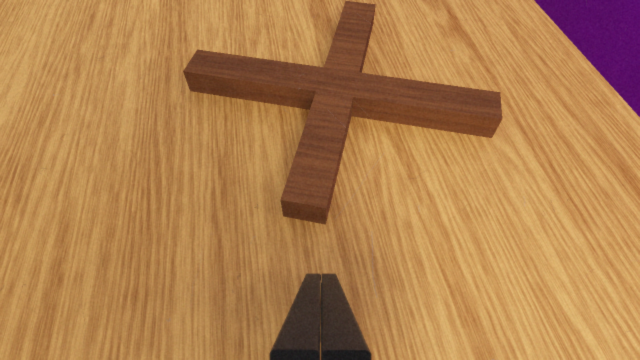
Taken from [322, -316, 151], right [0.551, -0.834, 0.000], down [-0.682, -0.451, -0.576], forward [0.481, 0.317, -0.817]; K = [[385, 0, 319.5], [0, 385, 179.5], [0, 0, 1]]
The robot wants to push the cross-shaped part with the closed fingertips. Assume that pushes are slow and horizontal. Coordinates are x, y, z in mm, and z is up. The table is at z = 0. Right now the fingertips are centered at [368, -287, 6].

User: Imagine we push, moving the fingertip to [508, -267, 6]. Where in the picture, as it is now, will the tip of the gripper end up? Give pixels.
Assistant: [424, 67]

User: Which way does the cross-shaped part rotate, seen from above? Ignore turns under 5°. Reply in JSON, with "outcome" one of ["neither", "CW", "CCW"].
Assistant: {"outcome": "CCW"}

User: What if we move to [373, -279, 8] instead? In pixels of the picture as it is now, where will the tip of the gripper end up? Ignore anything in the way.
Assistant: [312, 257]

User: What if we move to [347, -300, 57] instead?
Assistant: [318, 304]
